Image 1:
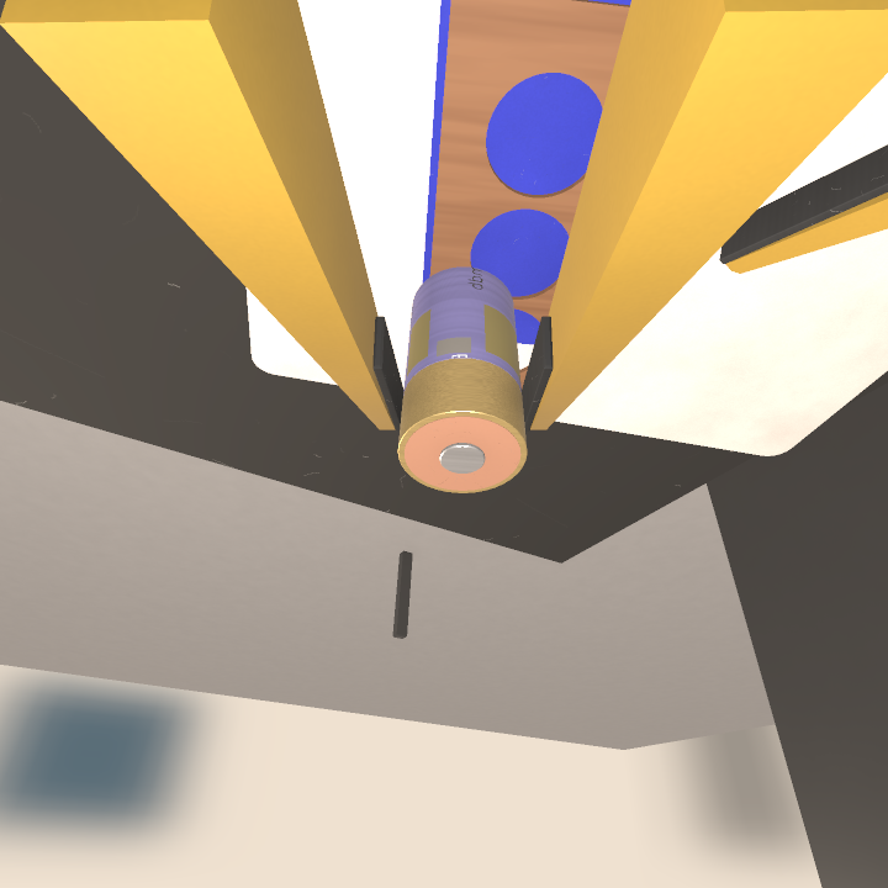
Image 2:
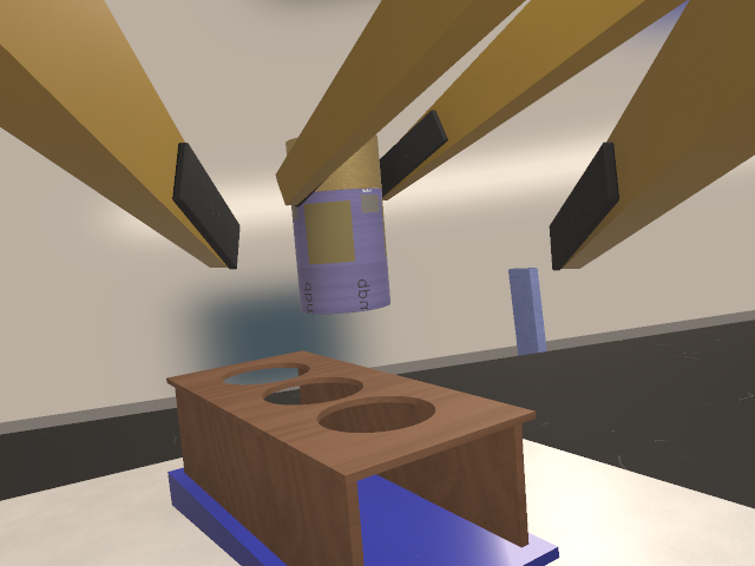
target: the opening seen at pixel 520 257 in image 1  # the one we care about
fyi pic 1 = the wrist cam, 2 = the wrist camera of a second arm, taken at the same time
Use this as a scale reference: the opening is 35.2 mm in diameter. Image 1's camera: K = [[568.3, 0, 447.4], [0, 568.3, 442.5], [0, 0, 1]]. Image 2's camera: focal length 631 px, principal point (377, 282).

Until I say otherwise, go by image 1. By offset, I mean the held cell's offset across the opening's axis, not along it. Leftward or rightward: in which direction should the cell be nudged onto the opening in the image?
Rightward
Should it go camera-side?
Yes.
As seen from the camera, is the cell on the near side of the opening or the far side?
far
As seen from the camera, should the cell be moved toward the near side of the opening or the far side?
near
